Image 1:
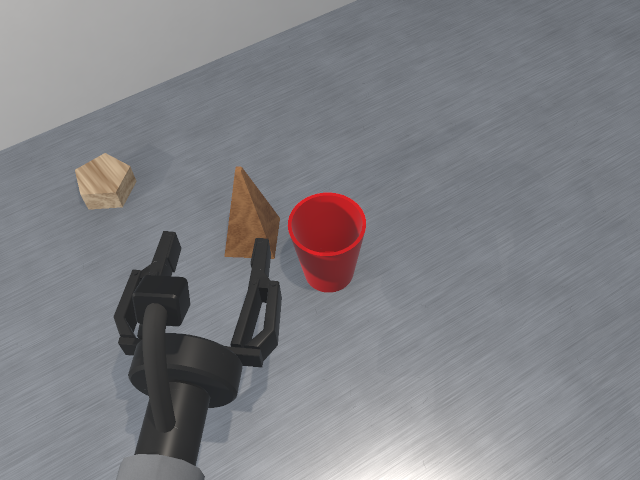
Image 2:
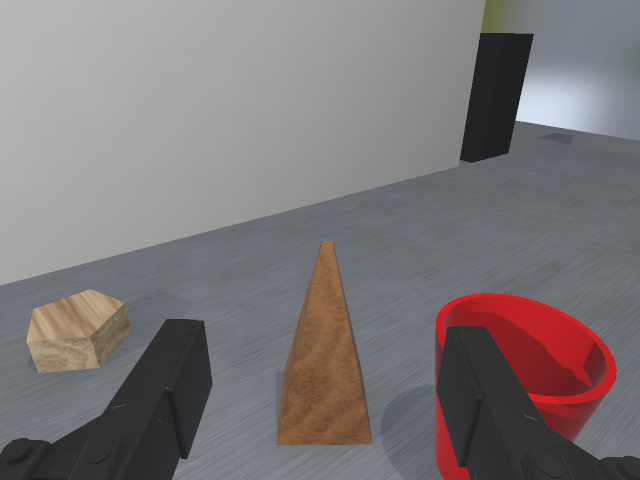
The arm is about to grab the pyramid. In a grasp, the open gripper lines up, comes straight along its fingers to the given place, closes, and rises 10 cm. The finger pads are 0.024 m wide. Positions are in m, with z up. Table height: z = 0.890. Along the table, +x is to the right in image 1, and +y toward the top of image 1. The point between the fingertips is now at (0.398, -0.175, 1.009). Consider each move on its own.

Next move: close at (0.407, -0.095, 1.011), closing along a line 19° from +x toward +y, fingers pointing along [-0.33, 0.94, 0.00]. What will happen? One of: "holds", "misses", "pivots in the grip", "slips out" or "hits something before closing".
misses

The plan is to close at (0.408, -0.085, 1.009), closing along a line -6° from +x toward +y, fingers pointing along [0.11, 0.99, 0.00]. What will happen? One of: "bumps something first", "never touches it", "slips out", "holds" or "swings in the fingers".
holds

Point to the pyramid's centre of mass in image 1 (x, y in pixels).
(249, 219)

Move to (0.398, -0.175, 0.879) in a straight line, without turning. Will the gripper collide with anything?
Yes.
